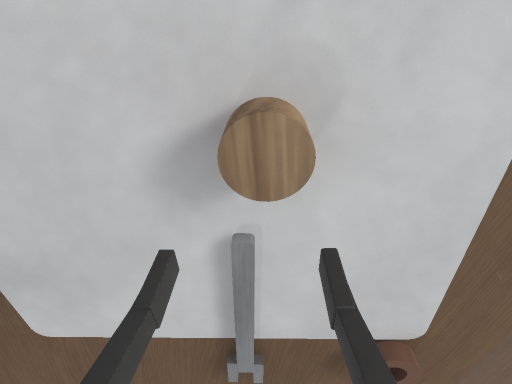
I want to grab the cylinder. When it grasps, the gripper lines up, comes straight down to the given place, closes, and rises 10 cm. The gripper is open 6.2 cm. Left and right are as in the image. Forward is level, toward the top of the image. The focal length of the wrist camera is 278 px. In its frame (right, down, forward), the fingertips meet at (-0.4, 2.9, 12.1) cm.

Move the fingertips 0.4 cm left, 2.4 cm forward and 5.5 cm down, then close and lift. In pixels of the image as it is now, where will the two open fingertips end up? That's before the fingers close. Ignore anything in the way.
(189, 156) and (300, 153)

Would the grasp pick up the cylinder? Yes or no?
No

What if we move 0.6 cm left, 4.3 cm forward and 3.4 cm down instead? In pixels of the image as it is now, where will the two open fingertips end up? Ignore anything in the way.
(171, 138) and (306, 134)

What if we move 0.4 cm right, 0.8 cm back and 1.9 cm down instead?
(197, 243) and (319, 242)
